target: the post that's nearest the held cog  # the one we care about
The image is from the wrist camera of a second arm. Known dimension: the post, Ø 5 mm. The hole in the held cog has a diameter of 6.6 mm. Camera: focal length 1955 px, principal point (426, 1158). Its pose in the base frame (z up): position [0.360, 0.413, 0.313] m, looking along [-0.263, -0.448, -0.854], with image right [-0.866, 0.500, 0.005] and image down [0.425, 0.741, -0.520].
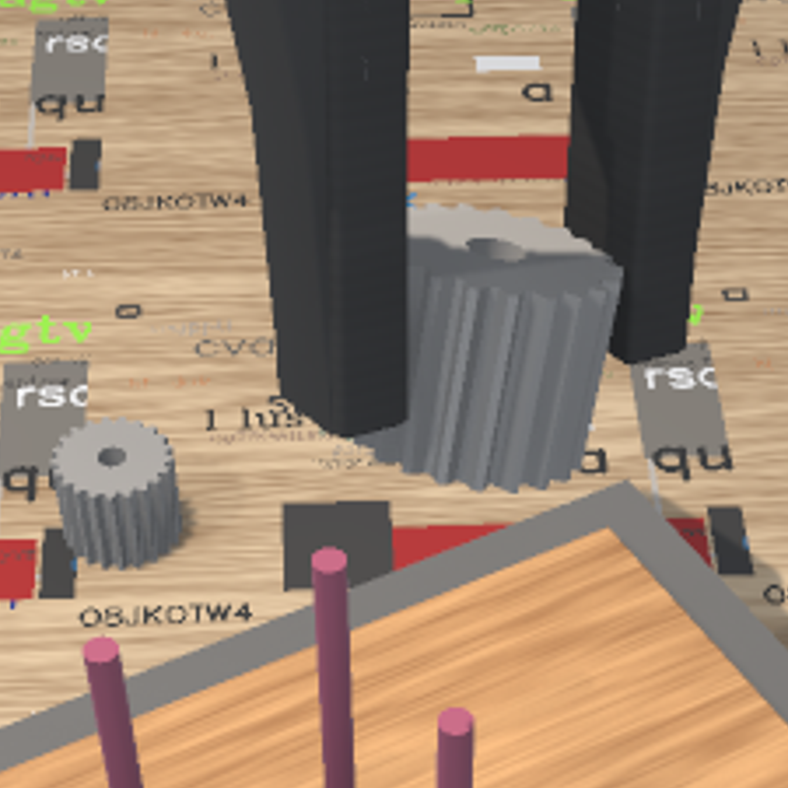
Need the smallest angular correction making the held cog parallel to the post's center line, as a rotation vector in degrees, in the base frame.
[-10, 16, 0]
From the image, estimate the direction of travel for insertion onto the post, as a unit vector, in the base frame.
[0.00, 0.00, -1.00]
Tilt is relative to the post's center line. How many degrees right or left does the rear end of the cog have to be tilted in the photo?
8° left.
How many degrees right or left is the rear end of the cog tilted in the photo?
8° right.
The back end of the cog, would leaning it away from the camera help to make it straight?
No
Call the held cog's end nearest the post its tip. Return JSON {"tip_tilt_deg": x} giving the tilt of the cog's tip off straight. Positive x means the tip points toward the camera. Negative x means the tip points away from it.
{"tip_tilt_deg": 17}
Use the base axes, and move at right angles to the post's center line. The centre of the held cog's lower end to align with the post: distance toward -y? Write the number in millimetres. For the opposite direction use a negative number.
0.5
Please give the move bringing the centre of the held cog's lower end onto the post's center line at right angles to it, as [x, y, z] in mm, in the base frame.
[-0.3, -0.5, 0.0]
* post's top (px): (456, 721)
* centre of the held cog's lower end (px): (463, 438)
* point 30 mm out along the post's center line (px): (460, 542)
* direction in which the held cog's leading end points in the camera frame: [-0.16, 0.73, 0.67]
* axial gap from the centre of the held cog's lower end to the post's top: 45.4 mm
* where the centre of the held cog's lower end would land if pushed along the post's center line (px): (456, 724)
